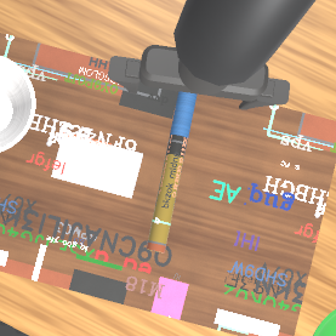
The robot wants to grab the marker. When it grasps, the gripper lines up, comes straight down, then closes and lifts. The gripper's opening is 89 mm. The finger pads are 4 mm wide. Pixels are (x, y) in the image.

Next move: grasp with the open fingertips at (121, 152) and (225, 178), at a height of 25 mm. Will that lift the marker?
No.
